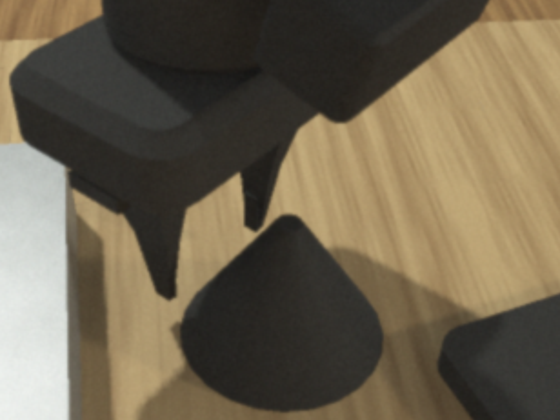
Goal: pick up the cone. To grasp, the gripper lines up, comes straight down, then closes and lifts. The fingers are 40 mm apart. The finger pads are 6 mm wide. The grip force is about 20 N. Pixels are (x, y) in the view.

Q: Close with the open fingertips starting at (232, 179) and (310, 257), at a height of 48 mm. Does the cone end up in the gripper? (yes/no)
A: no
